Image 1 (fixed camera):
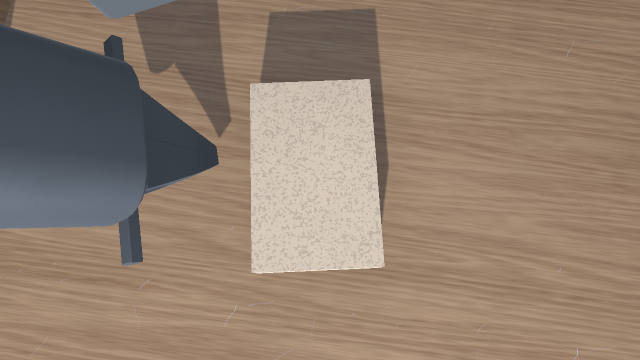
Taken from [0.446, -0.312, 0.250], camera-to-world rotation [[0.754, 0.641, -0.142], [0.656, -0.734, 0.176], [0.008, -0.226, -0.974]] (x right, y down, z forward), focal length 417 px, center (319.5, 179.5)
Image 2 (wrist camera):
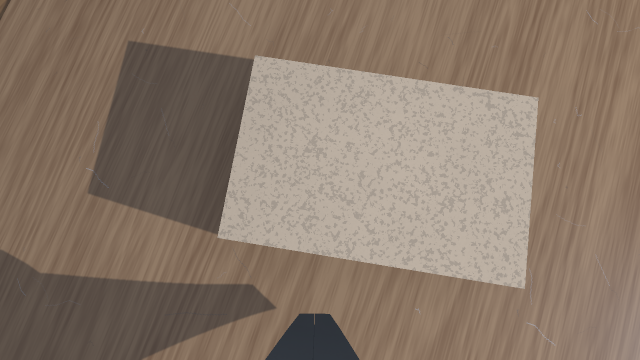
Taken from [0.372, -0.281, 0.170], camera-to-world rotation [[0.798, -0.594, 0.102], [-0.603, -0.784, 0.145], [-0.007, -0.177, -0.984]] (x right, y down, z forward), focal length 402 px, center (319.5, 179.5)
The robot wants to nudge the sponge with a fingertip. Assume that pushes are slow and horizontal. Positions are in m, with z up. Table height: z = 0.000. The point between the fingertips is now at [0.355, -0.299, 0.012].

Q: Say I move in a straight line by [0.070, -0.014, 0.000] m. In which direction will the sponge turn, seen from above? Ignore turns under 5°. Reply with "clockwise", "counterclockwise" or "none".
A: counterclockwise

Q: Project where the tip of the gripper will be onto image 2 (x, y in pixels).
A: [479, 236]

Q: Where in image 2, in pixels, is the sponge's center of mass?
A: [377, 173]

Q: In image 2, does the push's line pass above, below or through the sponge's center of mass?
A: Below it
